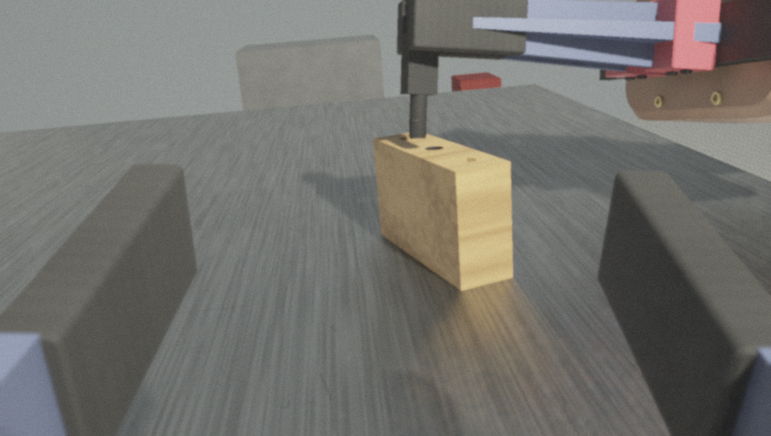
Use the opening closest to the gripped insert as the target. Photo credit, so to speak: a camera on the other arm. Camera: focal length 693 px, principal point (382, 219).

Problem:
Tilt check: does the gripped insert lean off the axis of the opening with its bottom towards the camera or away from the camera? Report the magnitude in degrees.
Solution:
Towards, 11°
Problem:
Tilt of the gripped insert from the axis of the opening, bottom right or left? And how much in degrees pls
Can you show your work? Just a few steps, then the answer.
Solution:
Bottom at (417, 138)
20 mm back along its center line: (419, 80)
If it were straight, that would be at (413, 80)
The difference has a component of 5.4 px right
At about 2.91 px/mm, that's 5.4 / 2.91 = 1.9 mm
Its back end leans asin(1.9 / 20) = 5° that way, so its bottom points left
Answer: Left, 5°
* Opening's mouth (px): (434, 148)
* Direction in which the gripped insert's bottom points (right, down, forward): [-0.03, 0.99, 0.12]
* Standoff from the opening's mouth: 4.1 mm
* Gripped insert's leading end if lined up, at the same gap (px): (433, 136)
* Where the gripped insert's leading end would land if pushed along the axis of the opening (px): (418, 149)
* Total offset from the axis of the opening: 5.7 mm
